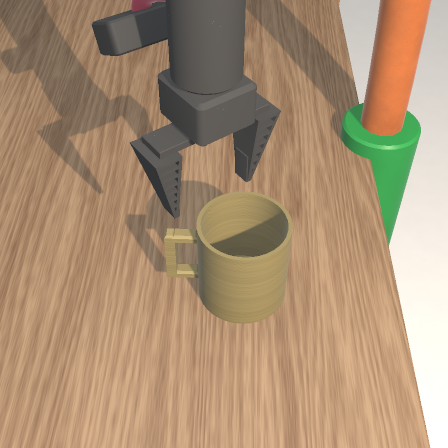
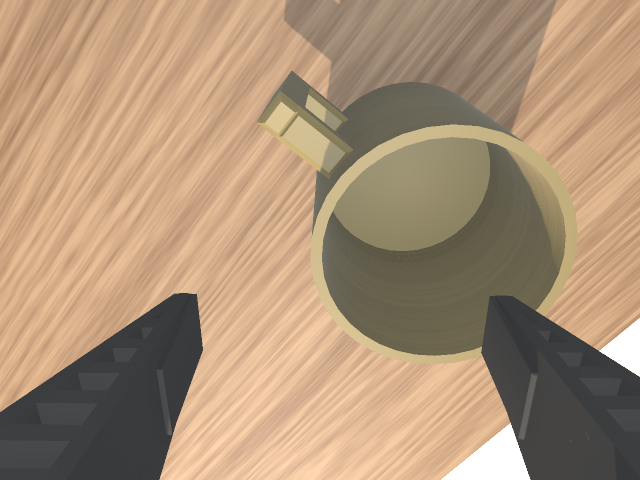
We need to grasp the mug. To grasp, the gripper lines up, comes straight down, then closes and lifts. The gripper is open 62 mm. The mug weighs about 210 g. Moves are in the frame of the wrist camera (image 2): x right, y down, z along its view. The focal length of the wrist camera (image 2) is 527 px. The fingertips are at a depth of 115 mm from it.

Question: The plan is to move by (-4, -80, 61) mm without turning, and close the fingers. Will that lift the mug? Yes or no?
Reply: No
